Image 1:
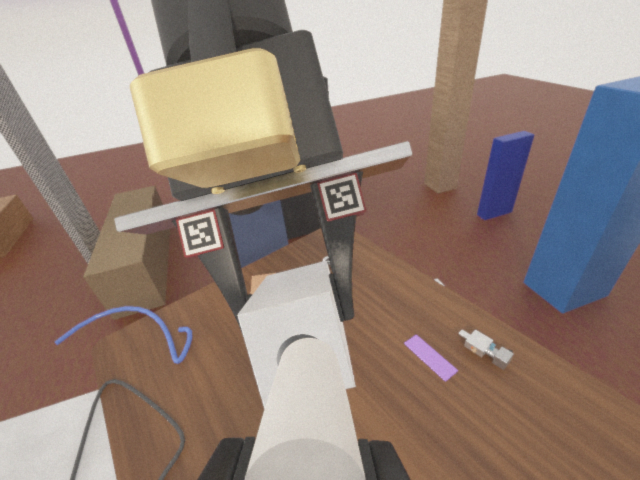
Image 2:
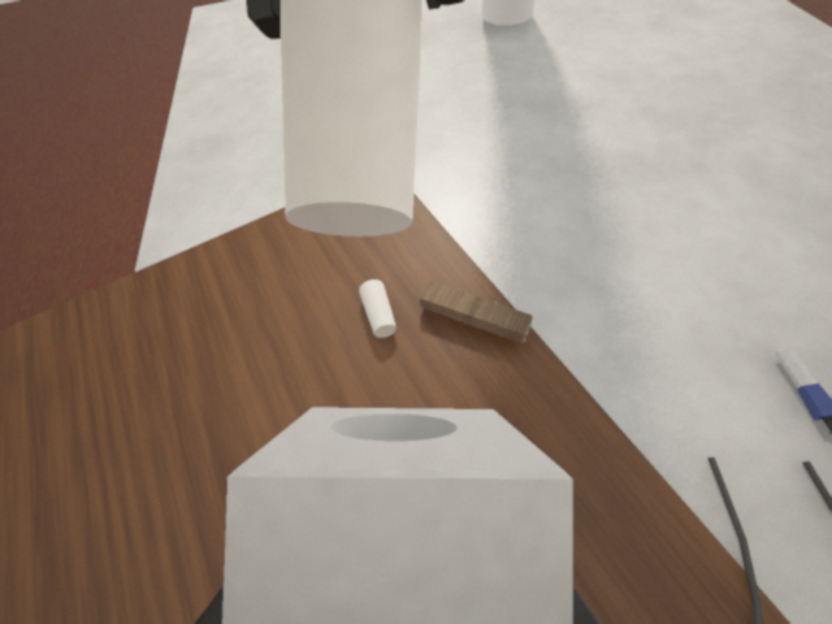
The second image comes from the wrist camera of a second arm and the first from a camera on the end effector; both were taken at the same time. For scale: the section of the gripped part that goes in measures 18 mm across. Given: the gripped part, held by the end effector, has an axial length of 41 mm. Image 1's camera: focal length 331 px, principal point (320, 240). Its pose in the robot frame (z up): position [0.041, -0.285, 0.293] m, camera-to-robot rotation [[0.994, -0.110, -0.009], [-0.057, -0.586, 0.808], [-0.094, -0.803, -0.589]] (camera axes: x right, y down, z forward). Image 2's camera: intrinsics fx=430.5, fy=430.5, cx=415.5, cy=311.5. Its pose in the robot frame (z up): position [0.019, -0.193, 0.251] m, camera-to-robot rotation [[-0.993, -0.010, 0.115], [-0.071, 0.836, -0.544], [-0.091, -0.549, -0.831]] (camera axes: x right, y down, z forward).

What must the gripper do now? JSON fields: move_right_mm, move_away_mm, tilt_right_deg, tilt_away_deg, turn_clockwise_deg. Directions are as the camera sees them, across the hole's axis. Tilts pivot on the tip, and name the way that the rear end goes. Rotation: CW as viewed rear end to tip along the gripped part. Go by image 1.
{"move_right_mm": -2.2, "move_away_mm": 11.8, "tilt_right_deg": -1, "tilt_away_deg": 0, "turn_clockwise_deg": 0}
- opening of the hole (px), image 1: (302, 359)
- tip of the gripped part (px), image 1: (309, 366)
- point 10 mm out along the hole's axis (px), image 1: (301, 373)
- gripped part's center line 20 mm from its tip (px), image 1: (307, 411)
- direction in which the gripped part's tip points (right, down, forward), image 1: [-0.02, -0.11, 0.99]
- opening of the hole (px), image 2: (394, 425)
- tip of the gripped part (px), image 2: (350, 221)
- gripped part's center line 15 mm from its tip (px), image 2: (351, 109)
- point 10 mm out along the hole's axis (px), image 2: (395, 358)
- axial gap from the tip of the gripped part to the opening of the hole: 28 mm
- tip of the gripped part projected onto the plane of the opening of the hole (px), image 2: (344, 442)
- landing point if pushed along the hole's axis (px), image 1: (311, 328)
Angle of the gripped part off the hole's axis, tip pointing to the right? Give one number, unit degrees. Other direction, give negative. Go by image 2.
1
